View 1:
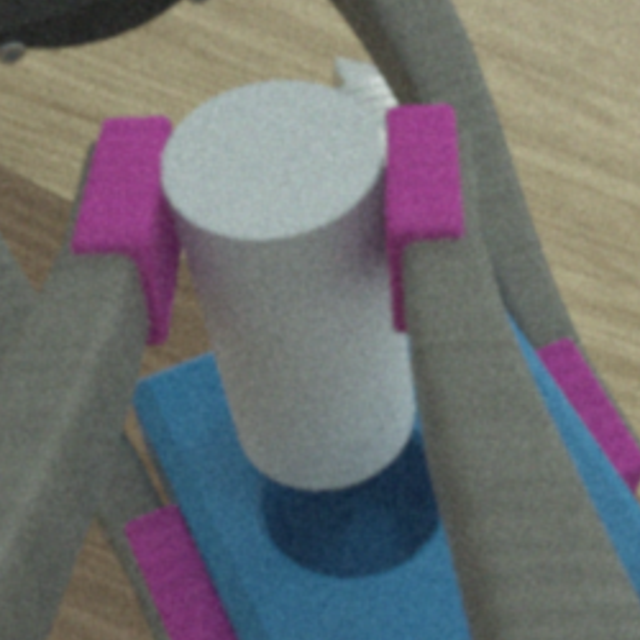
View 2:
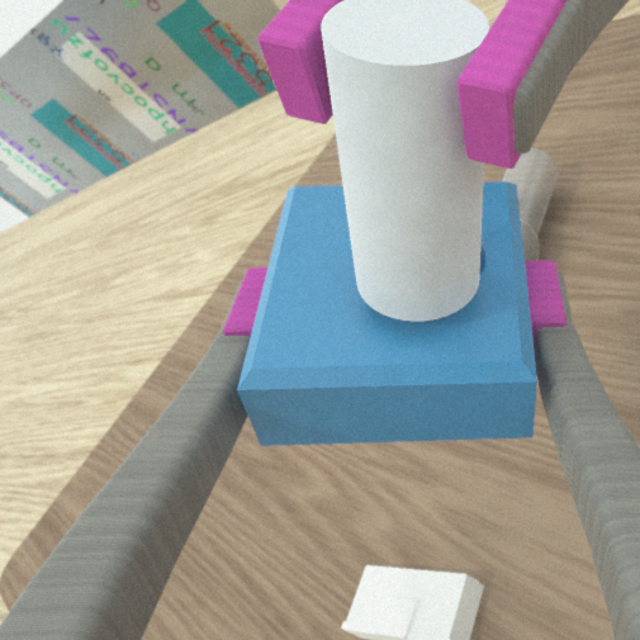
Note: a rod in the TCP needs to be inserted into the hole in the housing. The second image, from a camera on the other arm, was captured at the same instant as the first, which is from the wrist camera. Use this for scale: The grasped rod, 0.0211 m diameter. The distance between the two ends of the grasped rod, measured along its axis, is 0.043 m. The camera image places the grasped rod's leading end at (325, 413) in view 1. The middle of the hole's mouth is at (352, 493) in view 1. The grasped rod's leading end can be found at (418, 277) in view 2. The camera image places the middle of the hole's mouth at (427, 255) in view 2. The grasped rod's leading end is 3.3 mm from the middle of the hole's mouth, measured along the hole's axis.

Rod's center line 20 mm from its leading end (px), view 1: (303, 308)
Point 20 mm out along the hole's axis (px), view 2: (419, 161)
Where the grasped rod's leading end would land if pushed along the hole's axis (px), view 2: (419, 291)
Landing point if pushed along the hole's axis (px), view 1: (327, 429)

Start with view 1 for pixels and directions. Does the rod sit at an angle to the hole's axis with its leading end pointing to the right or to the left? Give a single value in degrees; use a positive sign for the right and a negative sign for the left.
2

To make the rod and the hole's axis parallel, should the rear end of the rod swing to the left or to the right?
Right

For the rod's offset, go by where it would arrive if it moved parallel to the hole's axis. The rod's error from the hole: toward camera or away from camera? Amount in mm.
Away from camera, 9.5 mm.

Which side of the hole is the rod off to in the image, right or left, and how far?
Left, 1.9 mm

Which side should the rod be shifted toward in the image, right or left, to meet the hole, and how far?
Right, 1.9 mm

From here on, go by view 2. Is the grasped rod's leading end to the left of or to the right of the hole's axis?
Left

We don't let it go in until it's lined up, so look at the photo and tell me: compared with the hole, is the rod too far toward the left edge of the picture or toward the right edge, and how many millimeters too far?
Toward the left edge, 2.0 mm
